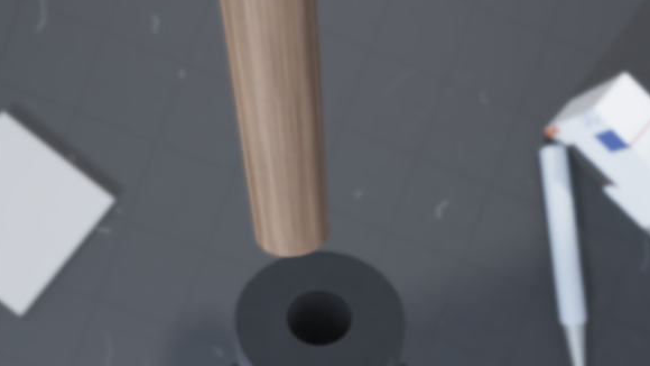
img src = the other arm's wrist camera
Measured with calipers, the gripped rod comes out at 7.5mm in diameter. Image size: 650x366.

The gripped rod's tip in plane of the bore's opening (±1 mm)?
No
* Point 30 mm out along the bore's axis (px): (319, 126)
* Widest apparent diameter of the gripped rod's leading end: 74 px
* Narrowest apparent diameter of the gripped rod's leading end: 47 px
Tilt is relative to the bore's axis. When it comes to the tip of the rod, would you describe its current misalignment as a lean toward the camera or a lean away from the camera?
Toward
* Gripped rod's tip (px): (292, 231)
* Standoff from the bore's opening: 16 mm
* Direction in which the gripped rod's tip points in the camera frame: [0.04, 0.73, 0.68]
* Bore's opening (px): (319, 317)
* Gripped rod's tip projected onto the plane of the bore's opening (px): (296, 317)
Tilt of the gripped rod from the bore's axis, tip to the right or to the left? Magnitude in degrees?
3° right
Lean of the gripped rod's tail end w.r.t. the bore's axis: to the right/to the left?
Left
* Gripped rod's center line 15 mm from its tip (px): (278, 96)
